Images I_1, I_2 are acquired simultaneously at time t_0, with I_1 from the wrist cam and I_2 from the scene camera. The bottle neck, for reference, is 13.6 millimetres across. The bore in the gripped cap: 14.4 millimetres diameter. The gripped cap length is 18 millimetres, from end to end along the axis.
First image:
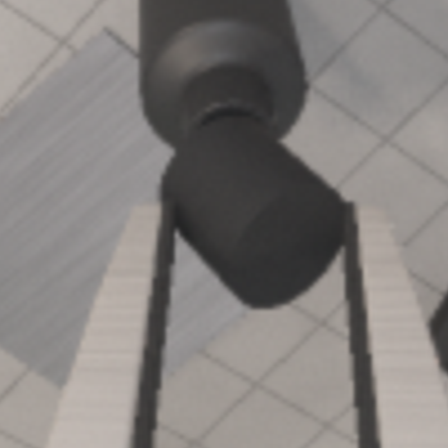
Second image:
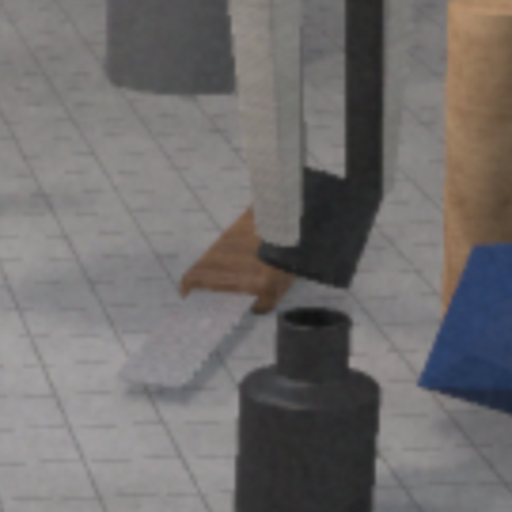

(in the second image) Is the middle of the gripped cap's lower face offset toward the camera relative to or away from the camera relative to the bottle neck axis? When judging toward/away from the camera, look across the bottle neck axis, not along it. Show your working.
The second image: leading end at [301, 273], bottle neck at [314, 317]
The first image: leading end at [215, 173], bottle neck at [231, 143]
Let g be the gap along the axis, d the offset away from the second image's camera, and s the offset to the right in the second image
s ≈ -2.8 mm
In the second image it looks 8.0 mm out along the axis: 0.95 g + 0.31 d = 8.0
In the first image it looks -2.7 mm across the axis (right is positive): 0.87 d + 0.49 s = -2.7
Solving: g = 8.9 mm, d = -1.5 mm
Answer: Toward
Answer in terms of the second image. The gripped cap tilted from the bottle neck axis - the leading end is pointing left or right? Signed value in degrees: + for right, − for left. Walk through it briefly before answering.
Leading end at [301, 273]
10 mm back along its center line: [320, 221]
If it were straight, that would be at [304, 220]
The difference has a component of 16.2 px right
At about 5.64 px/mm, that's 16.2 / 5.64 = 2.9 mm
Its back end leans asin(2.9 / 10) = 17° that way, so its leading end points left
Answer: -17
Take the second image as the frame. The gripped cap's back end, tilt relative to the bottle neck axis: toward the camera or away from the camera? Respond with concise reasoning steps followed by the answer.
If it were straight, the gripped cap would be seen about 73° from end-on
It's seen about 95° from end-on
Its back end leans 95 - 73 = 22° away from the camera, so its leading end points toward the camera
Answer: Away
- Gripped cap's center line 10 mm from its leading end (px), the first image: [256, 214]
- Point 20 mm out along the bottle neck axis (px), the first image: [243, 233]
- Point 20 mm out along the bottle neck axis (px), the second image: [321, 212]
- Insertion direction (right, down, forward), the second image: [0.03, 0.92, 0.39]
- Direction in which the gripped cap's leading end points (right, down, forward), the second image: [-0.34, 0.94, 0.08]
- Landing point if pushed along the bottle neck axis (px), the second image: [298, 319]
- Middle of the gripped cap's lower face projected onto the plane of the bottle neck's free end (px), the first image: [211, 135]
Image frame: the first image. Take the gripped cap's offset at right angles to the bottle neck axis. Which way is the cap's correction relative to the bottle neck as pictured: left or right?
Right
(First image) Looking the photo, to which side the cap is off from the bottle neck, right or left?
Left
